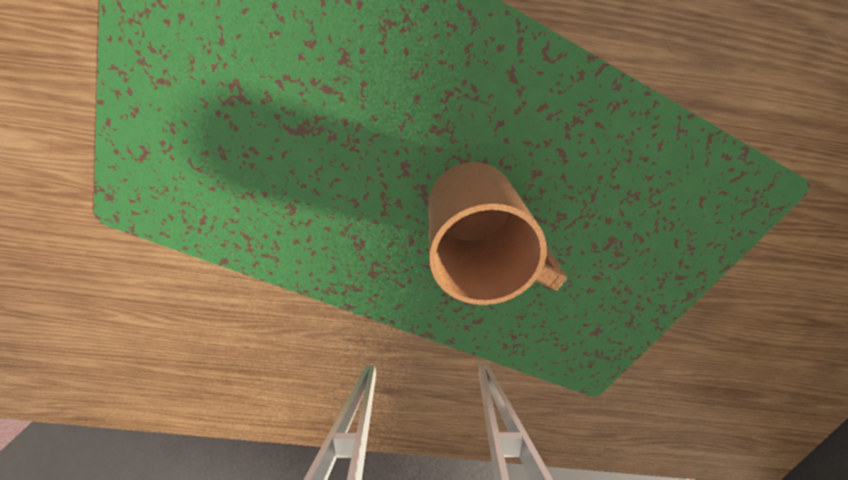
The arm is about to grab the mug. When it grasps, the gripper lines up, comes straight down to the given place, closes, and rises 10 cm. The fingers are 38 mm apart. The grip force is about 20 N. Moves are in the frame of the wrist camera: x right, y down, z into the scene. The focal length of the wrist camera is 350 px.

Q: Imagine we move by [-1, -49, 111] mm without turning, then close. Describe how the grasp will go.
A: It's held firmly, and lifts cleanly.

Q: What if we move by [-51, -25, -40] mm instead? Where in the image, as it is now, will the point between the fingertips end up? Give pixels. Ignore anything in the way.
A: [226, 330]
